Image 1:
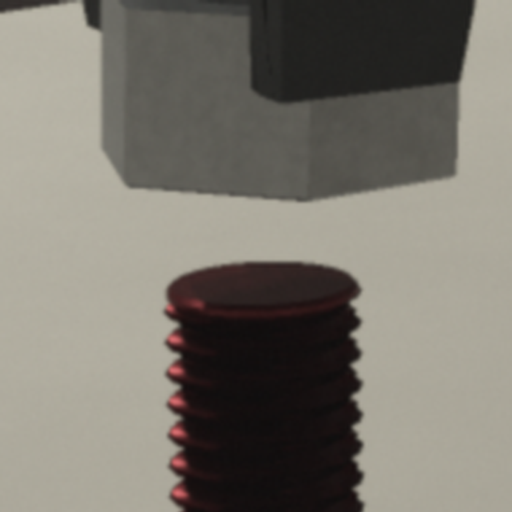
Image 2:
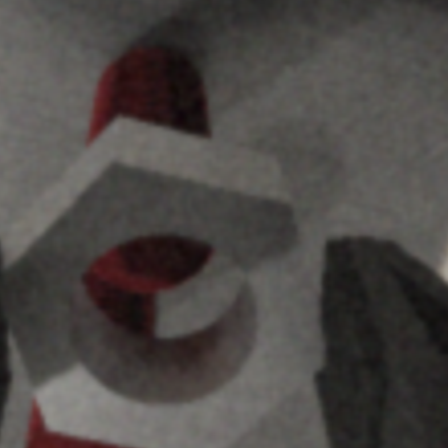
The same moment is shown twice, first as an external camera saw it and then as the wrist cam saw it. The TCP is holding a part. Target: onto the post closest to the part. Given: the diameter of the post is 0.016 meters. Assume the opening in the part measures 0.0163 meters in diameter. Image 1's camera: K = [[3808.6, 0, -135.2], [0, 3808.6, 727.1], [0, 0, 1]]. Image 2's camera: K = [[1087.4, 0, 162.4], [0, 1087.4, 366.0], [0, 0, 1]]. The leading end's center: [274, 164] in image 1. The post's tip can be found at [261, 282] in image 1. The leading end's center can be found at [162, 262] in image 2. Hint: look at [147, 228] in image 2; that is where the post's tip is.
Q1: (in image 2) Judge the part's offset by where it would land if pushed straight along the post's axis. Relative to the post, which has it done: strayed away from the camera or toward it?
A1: toward
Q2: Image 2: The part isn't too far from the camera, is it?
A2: No, it isn't.
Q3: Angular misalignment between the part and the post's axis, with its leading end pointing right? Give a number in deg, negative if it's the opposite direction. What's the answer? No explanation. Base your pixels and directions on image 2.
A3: -0.2
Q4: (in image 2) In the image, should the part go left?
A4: Yes
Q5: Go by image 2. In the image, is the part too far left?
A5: No
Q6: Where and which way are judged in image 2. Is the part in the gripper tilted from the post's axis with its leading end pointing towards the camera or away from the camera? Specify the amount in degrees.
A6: Away, 2.4°
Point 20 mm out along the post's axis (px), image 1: [256, 30]
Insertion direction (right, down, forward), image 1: [0.06, 0.94, 0.34]
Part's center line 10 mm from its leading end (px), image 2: [163, 305]
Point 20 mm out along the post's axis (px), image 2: [144, 318]
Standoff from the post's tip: 9.7 mm
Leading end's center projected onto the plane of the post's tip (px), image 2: [162, 222]
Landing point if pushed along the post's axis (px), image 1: [277, 285]
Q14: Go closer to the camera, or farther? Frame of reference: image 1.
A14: Farther.
